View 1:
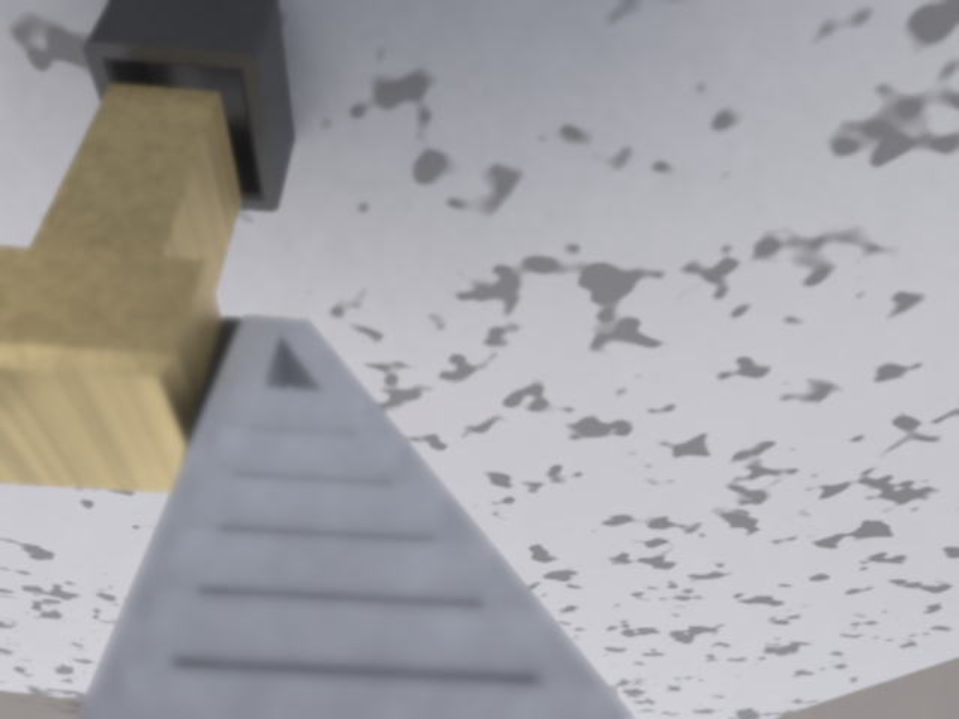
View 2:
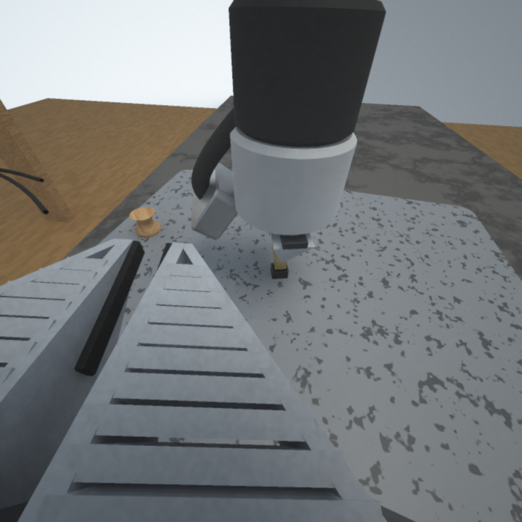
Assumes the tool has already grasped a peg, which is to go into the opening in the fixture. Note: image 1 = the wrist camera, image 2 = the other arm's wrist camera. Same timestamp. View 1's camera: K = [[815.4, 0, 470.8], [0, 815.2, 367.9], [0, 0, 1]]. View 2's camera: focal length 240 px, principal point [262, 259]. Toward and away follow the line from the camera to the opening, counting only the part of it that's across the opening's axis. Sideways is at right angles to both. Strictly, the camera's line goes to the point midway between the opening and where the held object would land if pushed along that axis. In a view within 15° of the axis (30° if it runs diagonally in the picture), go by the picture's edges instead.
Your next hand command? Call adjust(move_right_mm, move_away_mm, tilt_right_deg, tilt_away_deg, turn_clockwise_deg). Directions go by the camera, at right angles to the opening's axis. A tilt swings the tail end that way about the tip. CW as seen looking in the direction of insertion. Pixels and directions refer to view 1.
adjust(0.4, 0.1, 0, 0, 0)
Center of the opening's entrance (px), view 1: [189, 135]
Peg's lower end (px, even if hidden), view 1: [181, 144]
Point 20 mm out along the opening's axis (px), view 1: [124, 315]
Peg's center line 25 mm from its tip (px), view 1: [89, 388]
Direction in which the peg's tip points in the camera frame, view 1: [0.02, -0.80, 0.60]
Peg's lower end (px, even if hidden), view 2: [279, 266]
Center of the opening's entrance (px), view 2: [279, 267]
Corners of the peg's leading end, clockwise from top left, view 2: [273, 264], [284, 263], [285, 268], [274, 269]
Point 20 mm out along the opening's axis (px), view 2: [281, 252]
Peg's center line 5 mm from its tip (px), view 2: [280, 262]
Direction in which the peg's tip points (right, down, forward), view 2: [-0.02, 0.71, 0.71]
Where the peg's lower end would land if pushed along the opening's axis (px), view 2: [279, 267]
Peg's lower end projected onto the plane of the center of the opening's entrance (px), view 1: [185, 132]
